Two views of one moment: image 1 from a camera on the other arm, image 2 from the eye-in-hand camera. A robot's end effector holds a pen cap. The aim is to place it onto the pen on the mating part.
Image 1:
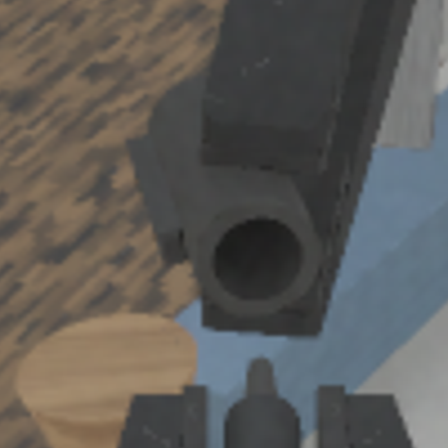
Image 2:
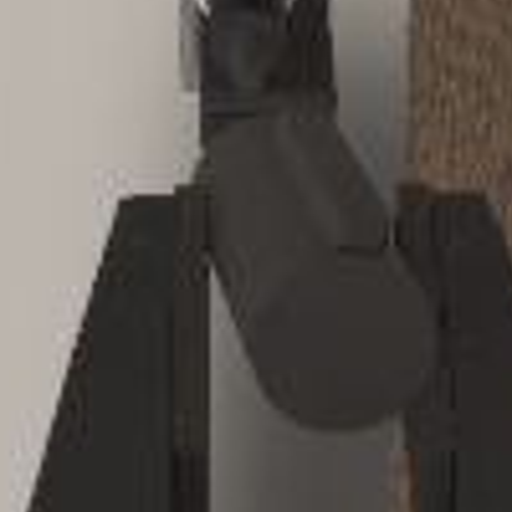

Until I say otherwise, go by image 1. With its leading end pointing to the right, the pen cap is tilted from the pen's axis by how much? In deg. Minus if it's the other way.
9.1
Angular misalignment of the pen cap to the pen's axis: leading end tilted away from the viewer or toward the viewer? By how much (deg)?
toward, 7.2°
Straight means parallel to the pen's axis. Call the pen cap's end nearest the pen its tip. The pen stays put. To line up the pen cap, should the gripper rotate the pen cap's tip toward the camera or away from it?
Rotate the tip 7.2° away from the camera.
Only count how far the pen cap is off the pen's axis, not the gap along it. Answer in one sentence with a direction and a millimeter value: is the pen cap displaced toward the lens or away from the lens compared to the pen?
It is displaced 1.3 mm away from the lens.
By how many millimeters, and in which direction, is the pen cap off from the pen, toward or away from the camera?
1.3 mm away from the camera
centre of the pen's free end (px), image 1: (260, 366)
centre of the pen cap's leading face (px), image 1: (258, 259)
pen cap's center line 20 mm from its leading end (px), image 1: (221, 172)
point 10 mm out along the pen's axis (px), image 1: (257, 298)
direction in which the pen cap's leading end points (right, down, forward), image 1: [0.16, 0.44, -0.88]
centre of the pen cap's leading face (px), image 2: (268, 190)
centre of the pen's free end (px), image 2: (247, 83)
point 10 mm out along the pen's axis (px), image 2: (249, 139)
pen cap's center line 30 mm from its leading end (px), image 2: (341, 338)
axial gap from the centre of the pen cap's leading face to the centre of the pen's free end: 18.2 mm
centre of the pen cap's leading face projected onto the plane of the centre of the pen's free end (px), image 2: (264, 86)
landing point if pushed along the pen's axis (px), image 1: (262, 379)
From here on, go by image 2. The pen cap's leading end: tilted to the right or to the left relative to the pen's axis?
left
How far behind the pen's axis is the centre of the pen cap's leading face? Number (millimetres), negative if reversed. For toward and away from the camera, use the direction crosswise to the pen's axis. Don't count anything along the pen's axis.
0.2
